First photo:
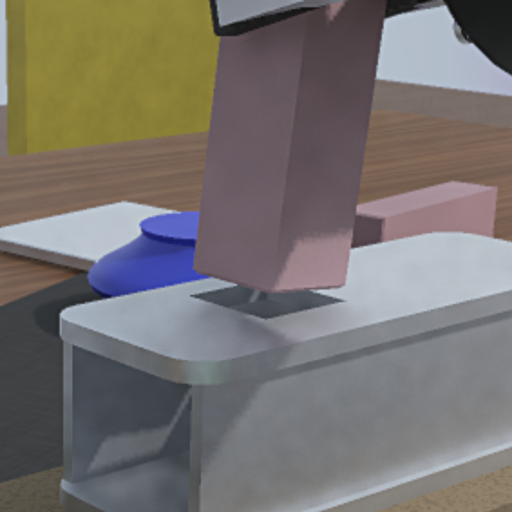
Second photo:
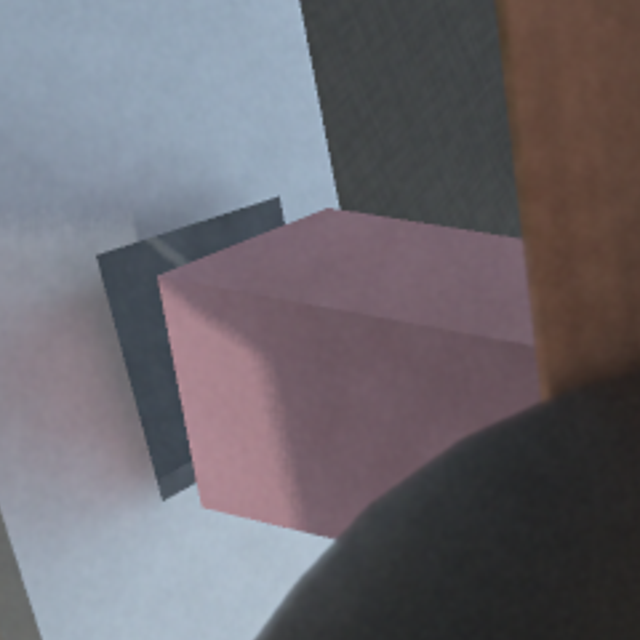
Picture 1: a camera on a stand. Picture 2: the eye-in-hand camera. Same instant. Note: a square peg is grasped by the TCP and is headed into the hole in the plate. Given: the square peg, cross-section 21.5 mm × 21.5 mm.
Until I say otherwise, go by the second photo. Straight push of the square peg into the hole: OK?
No. Swing the square peg's back end 6° toward the top of the picture and 2° toward the viewer, pivoting on its tip. Shift the square peg 0.05 cm toward the top of the picture and 0.09 cm toward the viewer. Then push it straight in.

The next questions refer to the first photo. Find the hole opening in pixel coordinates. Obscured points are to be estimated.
(266, 298)

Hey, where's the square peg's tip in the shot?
(268, 280)

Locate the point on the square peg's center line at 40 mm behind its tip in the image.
(295, 76)

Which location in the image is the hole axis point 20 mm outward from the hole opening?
(271, 199)

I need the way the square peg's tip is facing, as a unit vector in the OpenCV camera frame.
[-0.08, 0.95, 0.29]

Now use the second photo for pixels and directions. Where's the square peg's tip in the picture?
(259, 350)

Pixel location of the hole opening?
(223, 342)

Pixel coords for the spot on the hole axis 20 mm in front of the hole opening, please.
(408, 355)

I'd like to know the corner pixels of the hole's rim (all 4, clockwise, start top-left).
(95, 255), (279, 196), (324, 411), (162, 502)

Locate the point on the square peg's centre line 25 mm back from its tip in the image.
(499, 398)

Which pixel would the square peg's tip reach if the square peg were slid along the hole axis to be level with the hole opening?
(230, 348)

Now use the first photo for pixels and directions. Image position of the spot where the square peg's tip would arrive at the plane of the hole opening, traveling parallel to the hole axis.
(267, 296)
